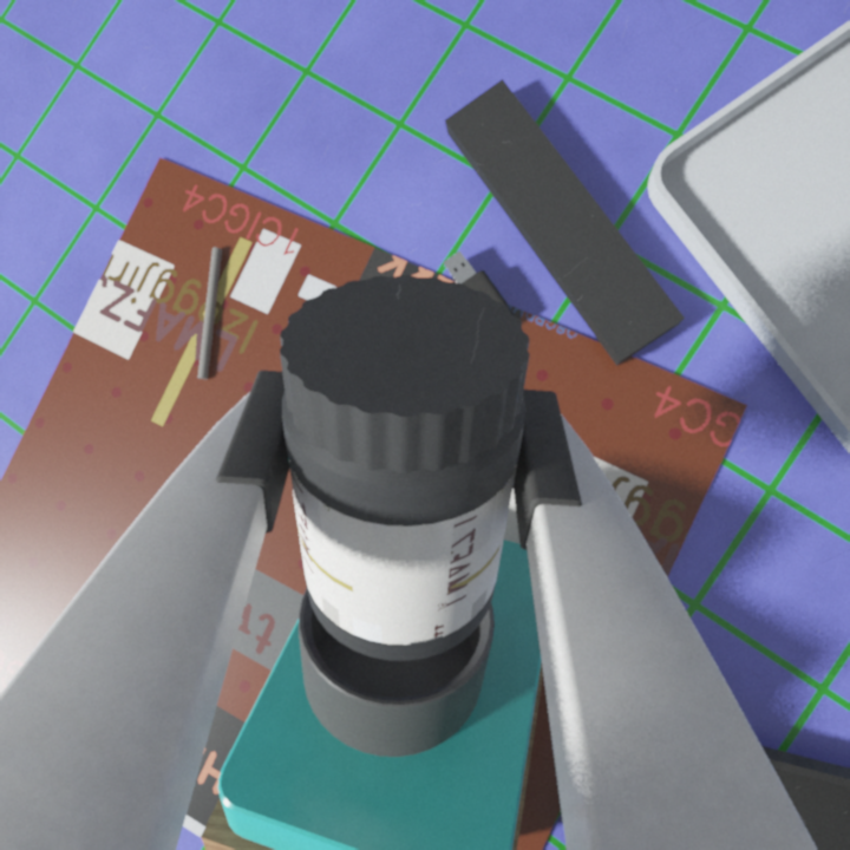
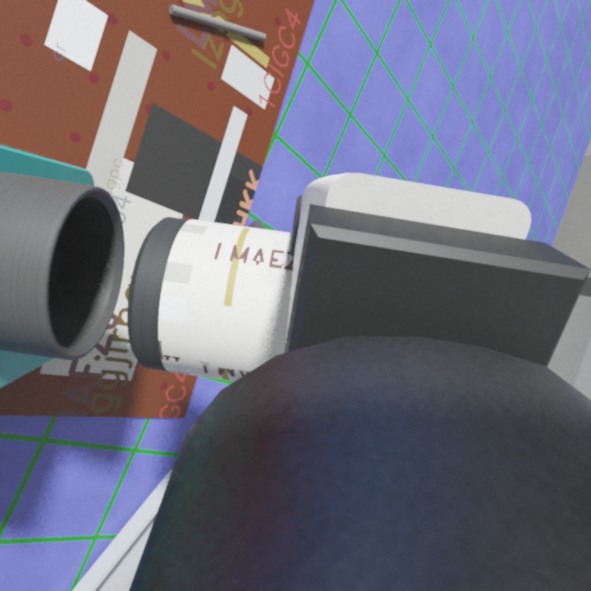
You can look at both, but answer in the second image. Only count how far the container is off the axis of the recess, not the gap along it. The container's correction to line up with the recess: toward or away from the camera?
Away
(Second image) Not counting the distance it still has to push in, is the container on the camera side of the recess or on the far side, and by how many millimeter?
On the camera side, 4.3 mm.
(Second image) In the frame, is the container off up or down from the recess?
down
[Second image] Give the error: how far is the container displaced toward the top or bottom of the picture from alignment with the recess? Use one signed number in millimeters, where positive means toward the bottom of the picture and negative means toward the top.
+2.5 mm
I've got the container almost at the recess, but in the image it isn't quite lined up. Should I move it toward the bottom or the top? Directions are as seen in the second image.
top
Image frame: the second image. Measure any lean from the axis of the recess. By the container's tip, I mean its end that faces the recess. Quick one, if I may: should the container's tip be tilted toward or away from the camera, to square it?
Toward
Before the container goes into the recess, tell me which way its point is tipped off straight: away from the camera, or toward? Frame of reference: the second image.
Away
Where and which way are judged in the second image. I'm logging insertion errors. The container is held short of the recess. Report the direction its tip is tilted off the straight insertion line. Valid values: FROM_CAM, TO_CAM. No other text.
FROM_CAM
